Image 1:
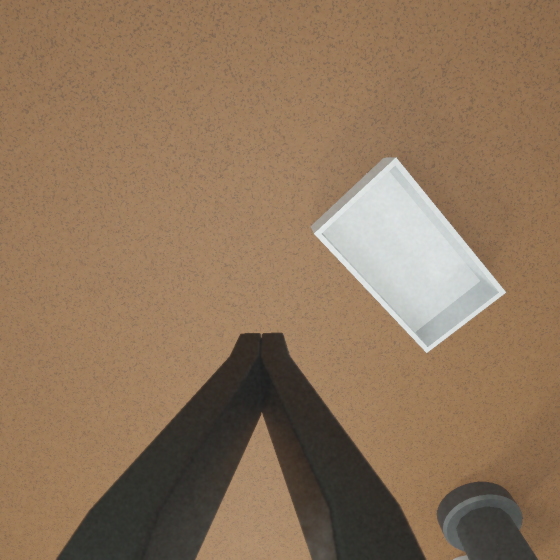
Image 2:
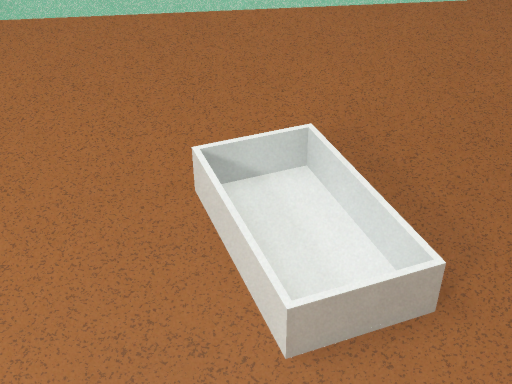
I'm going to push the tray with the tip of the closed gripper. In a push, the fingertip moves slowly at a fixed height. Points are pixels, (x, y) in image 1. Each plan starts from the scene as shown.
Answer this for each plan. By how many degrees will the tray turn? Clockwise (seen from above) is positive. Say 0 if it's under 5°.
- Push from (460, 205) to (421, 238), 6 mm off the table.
0
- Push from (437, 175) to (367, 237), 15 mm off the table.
-38
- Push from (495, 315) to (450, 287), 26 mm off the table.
0
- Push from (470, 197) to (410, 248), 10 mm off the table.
0
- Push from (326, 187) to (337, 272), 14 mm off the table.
-33
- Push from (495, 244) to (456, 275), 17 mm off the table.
18
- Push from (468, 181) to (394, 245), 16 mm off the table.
-25
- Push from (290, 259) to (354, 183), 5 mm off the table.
34
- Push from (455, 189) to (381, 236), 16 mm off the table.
-34
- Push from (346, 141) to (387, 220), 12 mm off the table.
0
